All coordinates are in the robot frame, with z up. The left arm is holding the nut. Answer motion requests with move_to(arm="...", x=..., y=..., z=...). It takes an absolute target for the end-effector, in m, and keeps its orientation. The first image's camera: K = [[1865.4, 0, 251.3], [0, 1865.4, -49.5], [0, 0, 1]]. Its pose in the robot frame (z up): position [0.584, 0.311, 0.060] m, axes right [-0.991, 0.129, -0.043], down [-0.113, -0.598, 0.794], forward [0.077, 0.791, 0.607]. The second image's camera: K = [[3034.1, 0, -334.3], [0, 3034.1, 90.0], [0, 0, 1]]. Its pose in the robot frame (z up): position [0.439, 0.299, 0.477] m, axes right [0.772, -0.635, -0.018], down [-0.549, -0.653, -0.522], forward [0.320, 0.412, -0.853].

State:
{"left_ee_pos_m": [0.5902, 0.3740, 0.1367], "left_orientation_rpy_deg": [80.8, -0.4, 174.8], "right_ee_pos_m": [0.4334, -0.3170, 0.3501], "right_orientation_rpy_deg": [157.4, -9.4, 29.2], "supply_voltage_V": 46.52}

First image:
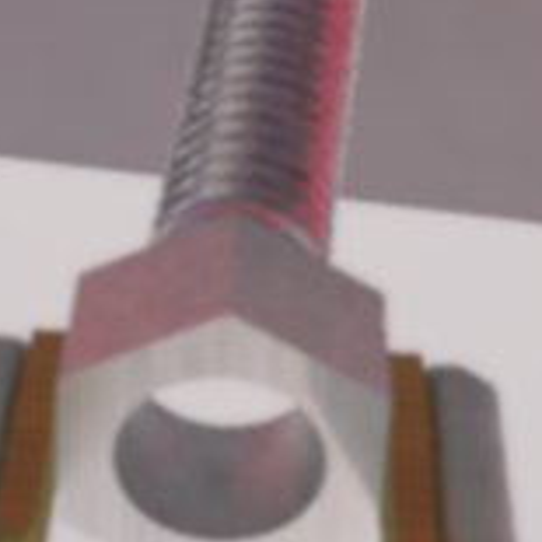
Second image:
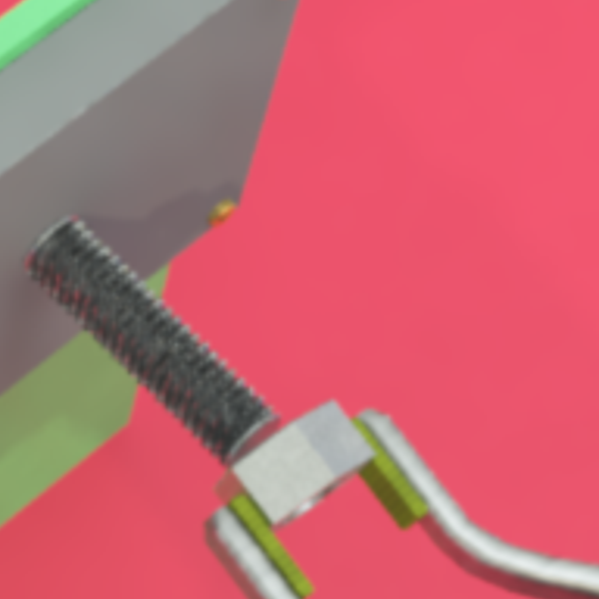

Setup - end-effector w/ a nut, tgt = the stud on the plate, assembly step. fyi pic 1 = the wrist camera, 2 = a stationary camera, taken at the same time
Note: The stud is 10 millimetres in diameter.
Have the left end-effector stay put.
move_to(arm="left", x=0.5902, y=0.3740, z=0.1367)
